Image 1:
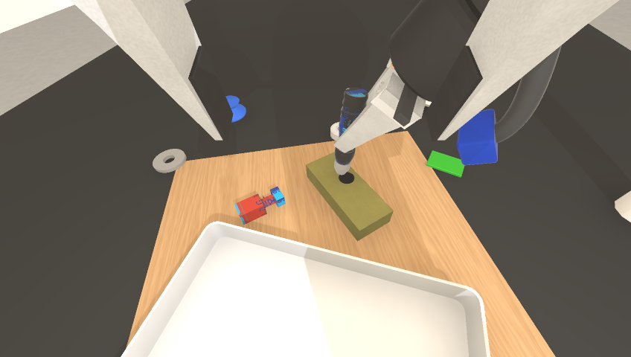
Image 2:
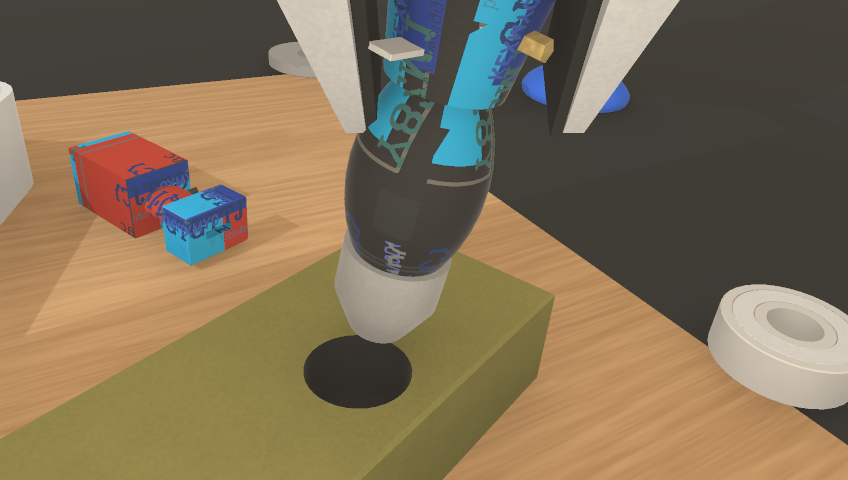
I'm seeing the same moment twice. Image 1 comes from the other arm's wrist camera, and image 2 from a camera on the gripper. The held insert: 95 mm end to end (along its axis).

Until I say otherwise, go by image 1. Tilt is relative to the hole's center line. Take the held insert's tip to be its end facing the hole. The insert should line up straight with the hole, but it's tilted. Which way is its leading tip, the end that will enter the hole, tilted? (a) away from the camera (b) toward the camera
b

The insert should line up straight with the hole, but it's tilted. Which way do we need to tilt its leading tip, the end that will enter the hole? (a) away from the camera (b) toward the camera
a

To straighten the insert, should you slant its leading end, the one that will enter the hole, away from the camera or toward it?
away

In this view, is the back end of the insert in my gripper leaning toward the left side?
No

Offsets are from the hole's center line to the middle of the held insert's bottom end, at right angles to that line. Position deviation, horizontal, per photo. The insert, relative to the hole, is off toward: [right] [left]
Left

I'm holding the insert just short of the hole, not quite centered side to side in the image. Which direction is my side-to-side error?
Leftward.

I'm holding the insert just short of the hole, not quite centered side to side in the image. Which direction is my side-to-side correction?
Rightward.

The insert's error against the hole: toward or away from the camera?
Away
